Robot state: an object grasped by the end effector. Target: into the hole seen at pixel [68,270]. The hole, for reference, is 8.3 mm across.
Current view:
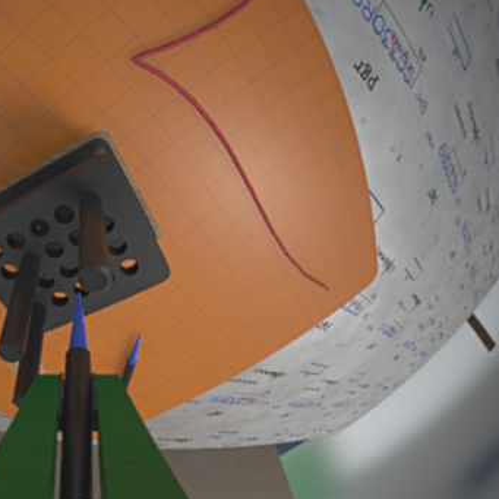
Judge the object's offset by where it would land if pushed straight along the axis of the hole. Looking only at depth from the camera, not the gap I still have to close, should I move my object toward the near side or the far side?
Toward the near side.
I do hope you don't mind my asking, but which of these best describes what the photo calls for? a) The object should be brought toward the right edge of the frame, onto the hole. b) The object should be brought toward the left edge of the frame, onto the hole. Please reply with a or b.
b
